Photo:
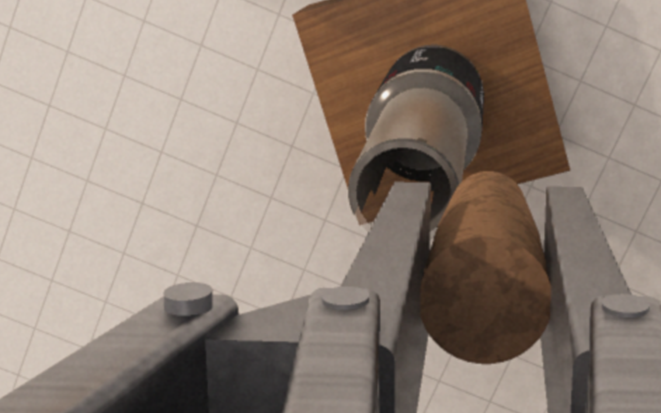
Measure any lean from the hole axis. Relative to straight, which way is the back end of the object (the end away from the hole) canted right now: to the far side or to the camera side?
Camera side
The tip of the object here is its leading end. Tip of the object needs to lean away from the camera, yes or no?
No
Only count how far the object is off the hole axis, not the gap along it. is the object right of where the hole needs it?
yes
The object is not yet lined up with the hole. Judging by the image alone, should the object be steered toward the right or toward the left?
Toward the left
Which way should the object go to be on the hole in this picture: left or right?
left
